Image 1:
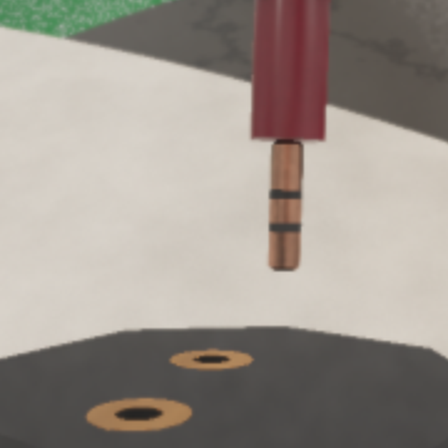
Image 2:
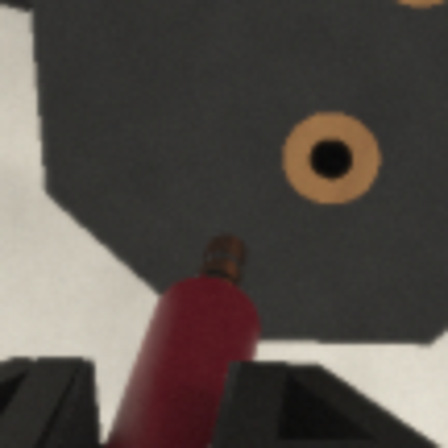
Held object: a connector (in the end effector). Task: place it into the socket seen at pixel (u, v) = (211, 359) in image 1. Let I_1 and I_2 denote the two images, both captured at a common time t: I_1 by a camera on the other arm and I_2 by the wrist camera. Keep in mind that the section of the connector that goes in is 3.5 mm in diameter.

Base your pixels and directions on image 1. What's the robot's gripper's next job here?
Move the connector 7.4 mm to the left and 6.4 mm toward the viewer. Then guide it straight in.
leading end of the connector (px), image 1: (284, 270)
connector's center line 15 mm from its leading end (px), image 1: (287, 131)
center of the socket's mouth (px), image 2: (331, 158)
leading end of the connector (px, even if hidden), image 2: (227, 251)
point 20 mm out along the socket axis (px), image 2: (321, 247)
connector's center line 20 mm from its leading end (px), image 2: (195, 365)
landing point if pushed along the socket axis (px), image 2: (237, 214)
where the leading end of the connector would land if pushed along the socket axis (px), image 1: (282, 346)

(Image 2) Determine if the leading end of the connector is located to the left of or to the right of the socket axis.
left

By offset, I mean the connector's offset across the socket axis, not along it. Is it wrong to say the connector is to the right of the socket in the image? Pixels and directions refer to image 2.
Yes
